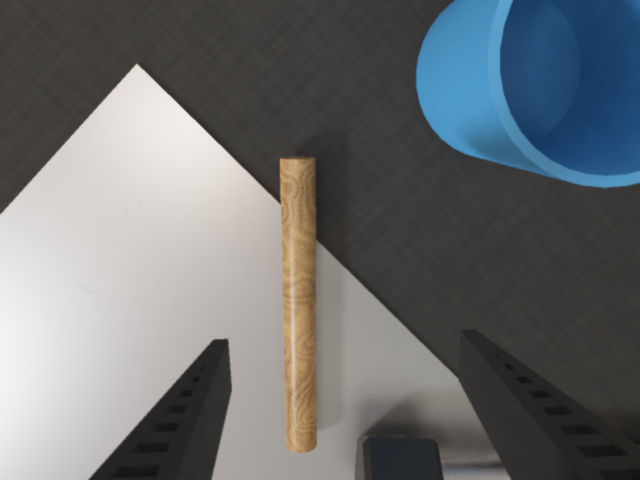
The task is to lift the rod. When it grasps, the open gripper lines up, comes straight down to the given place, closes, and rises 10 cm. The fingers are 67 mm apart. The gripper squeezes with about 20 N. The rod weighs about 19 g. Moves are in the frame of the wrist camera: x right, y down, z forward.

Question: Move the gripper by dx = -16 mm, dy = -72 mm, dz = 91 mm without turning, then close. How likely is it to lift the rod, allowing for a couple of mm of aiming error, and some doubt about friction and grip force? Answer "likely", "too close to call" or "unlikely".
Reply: likely

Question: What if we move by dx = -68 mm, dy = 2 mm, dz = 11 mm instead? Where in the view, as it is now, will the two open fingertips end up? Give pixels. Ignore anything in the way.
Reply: (17, 361) and (233, 352)

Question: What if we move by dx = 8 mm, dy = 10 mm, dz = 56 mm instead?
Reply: (274, 355) and (442, 349)

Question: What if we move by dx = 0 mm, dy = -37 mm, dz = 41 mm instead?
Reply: (249, 238) and (430, 232)

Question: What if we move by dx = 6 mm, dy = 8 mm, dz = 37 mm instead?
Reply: (265, 361) and (450, 354)
